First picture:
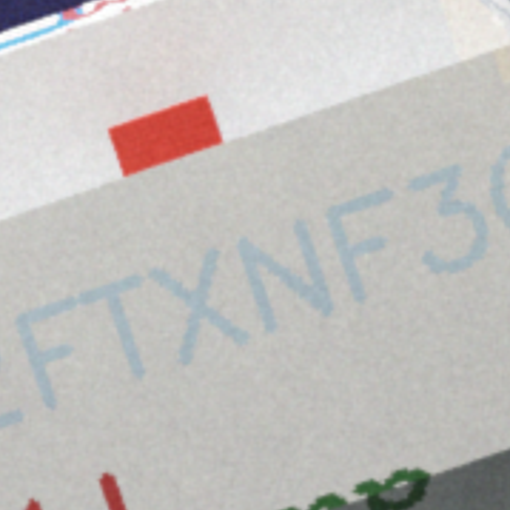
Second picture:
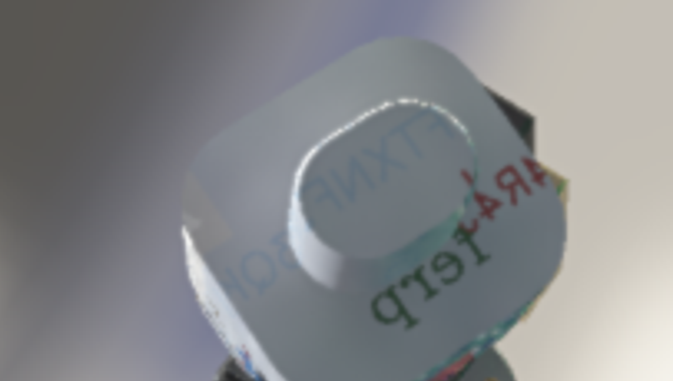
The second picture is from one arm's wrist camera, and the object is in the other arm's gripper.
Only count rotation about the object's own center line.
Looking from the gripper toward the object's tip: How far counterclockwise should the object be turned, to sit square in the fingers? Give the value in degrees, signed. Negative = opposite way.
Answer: -20
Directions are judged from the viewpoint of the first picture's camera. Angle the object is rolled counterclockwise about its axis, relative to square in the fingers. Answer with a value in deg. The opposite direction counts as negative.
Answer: +20
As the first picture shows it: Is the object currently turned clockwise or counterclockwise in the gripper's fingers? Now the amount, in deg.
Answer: Counterclockwise, 20°
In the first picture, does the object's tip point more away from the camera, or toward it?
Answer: Away
